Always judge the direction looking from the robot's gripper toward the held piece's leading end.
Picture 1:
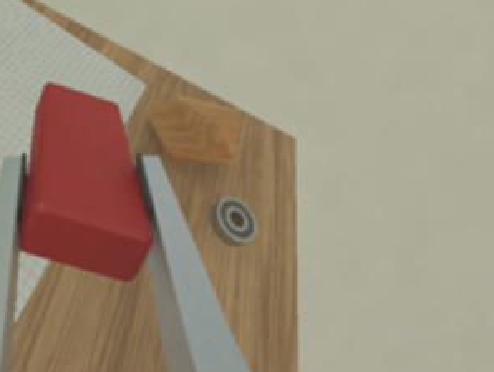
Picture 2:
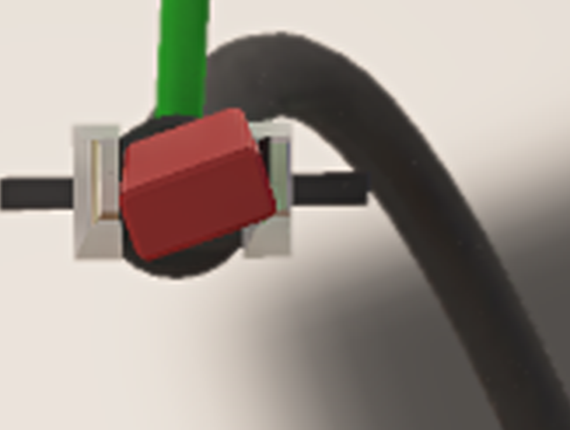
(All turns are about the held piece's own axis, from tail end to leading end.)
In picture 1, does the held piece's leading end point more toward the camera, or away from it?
Away
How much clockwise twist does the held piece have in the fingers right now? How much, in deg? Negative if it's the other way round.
18.9
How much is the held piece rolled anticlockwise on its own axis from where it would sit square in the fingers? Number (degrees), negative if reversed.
-18.9
